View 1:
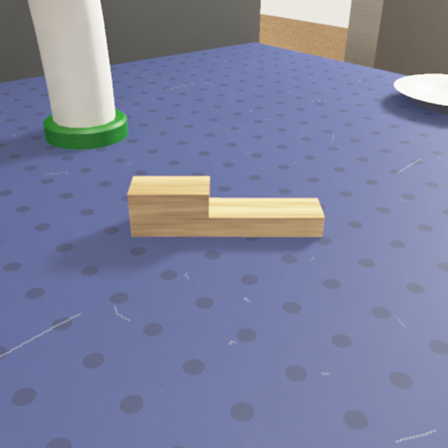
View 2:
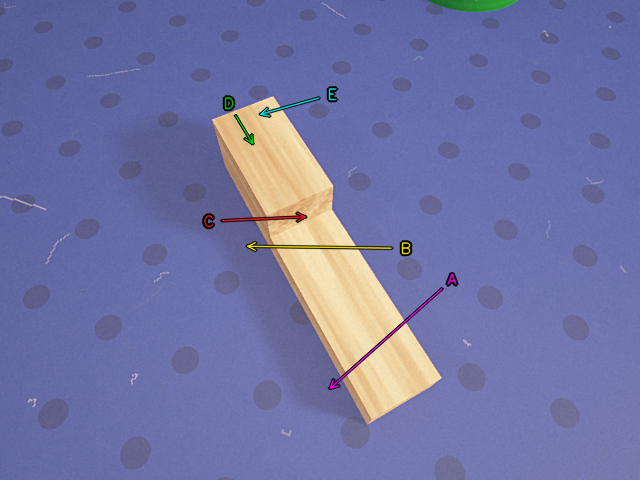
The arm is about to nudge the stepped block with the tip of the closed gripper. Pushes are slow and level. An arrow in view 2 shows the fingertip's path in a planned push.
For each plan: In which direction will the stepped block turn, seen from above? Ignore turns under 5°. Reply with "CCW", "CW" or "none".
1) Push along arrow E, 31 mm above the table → CCW
